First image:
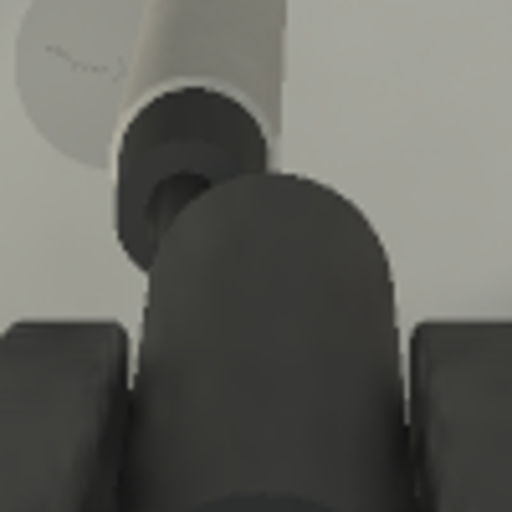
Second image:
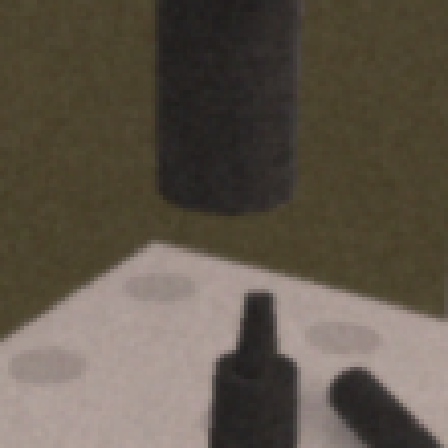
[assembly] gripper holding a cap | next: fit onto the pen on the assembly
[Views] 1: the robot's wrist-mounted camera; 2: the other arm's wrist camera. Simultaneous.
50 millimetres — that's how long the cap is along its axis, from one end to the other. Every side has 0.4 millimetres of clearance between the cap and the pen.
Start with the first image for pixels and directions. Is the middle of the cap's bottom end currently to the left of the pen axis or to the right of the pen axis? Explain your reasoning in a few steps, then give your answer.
Leading end at (271, 295), pen at (181, 248)
Gap along the axis ≈ 8.9 mm
Pushed straight on, it lands at (273, 249)
Its miss has a component of 92.3 px to the right
Scale that way ≈ 18.83 px/mm
Offset = 92.3 / 18.83 = 4.9 mm
Final answer: Right
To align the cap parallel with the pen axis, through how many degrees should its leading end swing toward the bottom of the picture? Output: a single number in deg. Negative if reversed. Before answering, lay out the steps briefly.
Leading end at (271, 295)
30 mm back along its center line: (266, 487)
If it were straight, that would be at (261, 493)
The difference has a component of 5.6 px toward the top of the picture
At about 24.32 px/mm, that's 5.6 / 24.32 = 0.2 mm
Its rear end leans asin(0.2 / 30) = 0° that way
Final answer: 0
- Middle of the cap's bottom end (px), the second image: (225, 190)
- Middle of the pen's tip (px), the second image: (259, 296)
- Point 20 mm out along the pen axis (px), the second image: (268, 89)
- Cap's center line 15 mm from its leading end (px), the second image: (228, 33)
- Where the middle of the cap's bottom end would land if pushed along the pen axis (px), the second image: (223, 278)
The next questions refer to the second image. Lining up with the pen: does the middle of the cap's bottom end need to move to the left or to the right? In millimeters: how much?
Right, 3.4 mm
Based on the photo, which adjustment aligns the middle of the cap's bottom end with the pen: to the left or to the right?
Right
